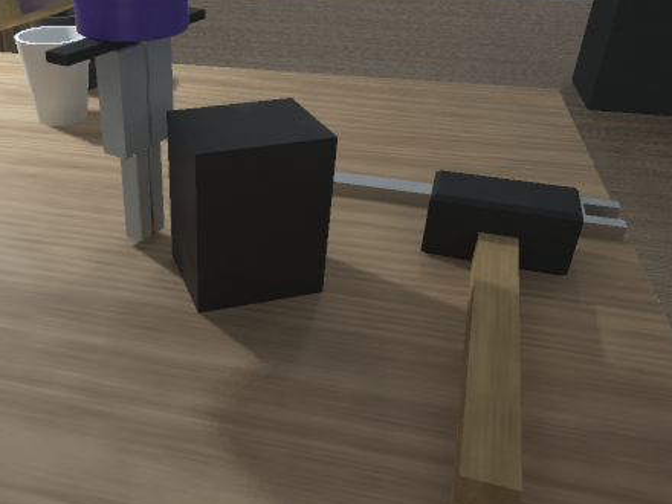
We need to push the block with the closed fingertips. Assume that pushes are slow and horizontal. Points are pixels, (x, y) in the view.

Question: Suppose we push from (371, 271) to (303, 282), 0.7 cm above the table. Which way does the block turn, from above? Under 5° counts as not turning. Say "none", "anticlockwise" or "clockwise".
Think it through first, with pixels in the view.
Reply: In the view, it goes mostly left.
The center of mass is at (245, 203). Projected to the push's height, it's at (244, 263).
The push's line passes below the center of mass.
Pushing left, below the center of mass, turns it clockwise.
Answer: clockwise
